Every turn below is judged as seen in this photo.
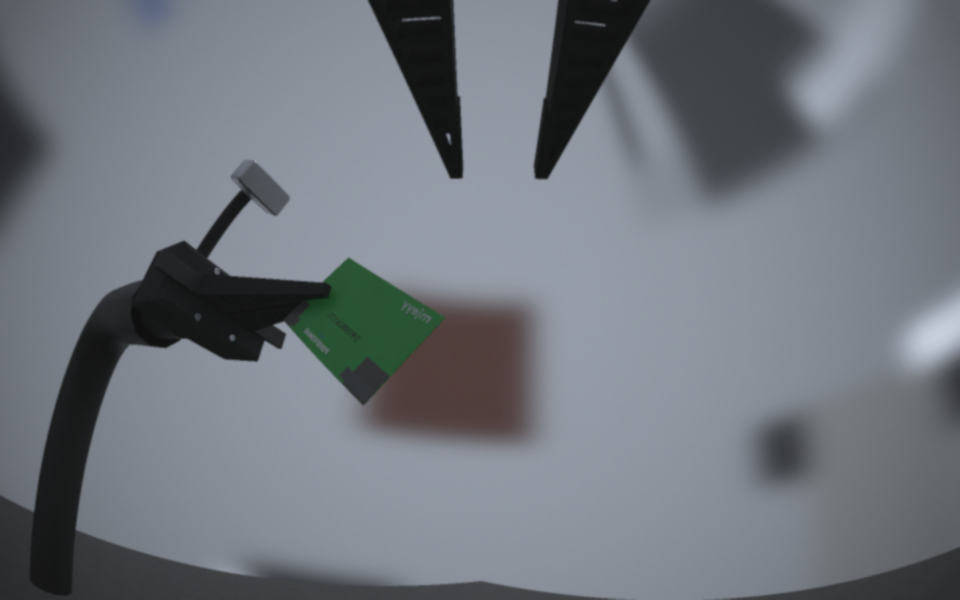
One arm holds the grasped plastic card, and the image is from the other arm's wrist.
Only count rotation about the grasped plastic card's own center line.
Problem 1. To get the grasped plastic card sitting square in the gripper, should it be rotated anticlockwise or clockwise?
Anticlockwise
